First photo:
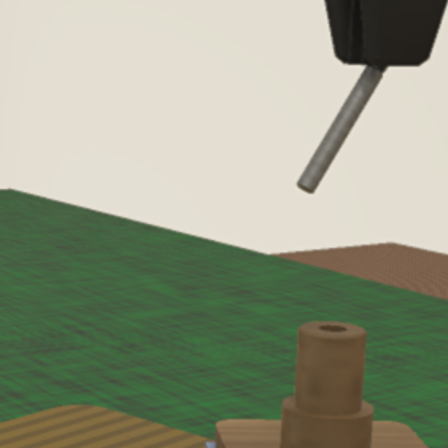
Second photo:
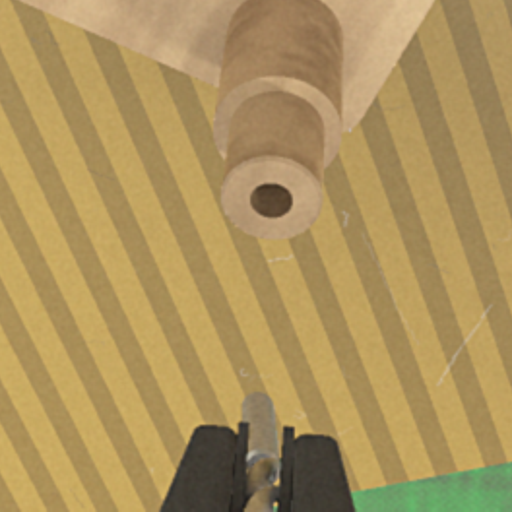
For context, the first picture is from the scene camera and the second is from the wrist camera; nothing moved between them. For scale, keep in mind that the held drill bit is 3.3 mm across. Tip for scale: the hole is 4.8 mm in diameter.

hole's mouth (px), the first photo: (332, 328)
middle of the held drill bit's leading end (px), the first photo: (304, 189)
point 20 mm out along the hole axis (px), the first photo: (339, 210)
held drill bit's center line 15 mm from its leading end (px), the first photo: (351, 110)
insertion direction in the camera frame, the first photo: [-0.02, 0.98, 0.21]
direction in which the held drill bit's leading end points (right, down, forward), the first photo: [-0.51, 0.86, 0.00]
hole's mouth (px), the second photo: (271, 200)
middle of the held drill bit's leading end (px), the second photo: (257, 408)
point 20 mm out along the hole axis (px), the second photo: (261, 323)
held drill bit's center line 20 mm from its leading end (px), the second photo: (260, 461)
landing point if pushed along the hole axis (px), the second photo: (269, 254)
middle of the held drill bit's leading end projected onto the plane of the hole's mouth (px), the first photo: (296, 332)
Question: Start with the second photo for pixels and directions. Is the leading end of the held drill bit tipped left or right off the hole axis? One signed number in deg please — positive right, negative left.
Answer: -2
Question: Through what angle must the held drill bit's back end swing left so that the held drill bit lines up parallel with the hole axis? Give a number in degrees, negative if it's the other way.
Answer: 2
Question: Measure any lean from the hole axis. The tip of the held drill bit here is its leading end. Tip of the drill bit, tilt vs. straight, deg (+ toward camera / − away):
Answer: -32°
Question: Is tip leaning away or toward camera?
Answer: away
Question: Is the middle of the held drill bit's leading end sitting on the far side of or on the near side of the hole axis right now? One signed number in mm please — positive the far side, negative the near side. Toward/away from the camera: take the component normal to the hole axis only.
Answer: 7.4
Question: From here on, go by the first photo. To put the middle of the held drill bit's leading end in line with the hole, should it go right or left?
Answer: right
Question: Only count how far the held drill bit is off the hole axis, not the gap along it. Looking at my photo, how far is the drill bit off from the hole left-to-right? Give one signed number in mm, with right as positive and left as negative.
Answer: -5.9 mm
